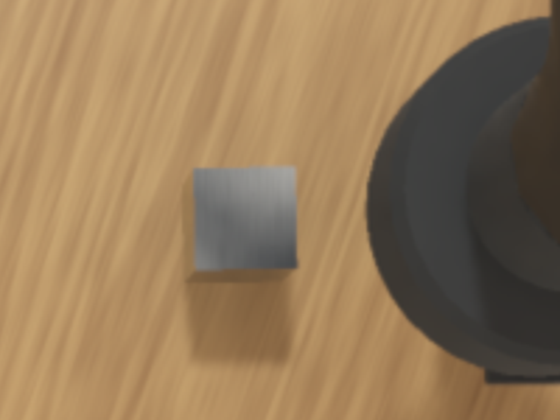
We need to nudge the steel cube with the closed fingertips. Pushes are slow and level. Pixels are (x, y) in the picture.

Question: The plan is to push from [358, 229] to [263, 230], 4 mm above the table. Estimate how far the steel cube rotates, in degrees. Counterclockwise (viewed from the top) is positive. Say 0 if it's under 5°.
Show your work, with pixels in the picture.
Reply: In the picture, it goes mostly left.
The center of mass is at [238, 226]. Projected to the push's height, it's at [233, 231].
The push's line passes through the center of mass.
Pushing left, through the center of mass, slides it with almost no turn.
Answer: 0
